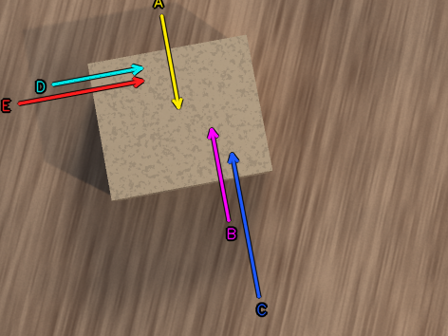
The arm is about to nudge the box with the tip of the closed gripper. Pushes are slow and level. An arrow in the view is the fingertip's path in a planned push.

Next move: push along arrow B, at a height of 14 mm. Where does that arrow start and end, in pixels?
From [228, 220] to [211, 129]

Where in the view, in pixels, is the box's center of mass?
[181, 120]

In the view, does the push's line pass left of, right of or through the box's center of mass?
Right of it

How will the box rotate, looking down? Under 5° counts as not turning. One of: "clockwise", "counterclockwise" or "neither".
counterclockwise
